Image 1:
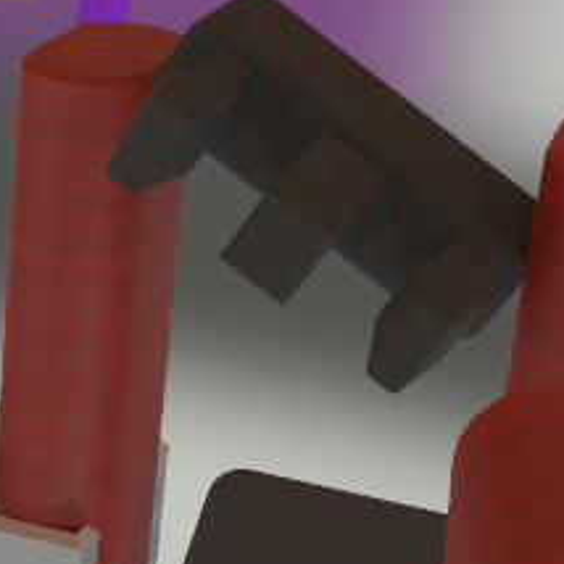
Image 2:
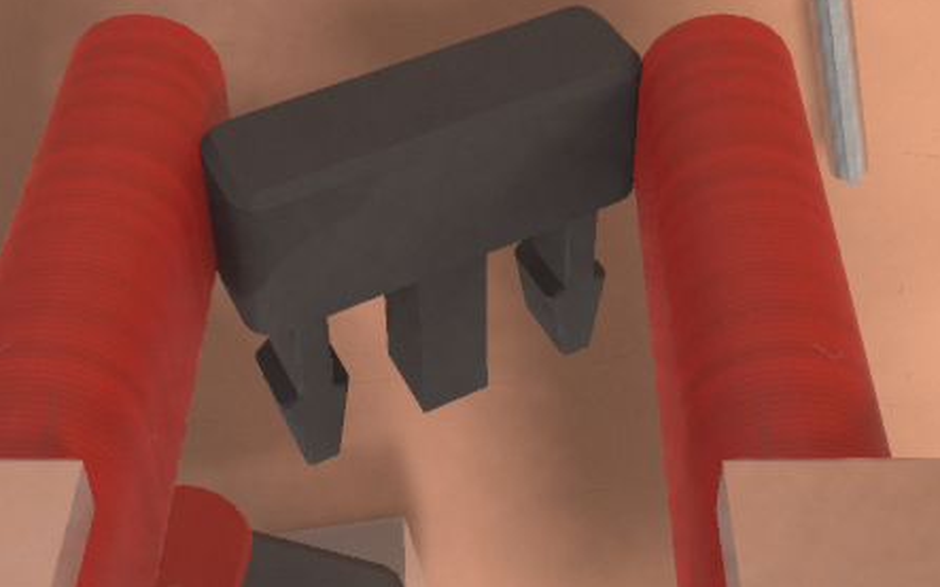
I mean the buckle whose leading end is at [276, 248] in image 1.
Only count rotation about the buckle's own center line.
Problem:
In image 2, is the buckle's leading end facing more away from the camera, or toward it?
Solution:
away
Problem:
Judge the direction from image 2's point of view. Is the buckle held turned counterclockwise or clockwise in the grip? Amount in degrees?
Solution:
counterclockwise, 28°
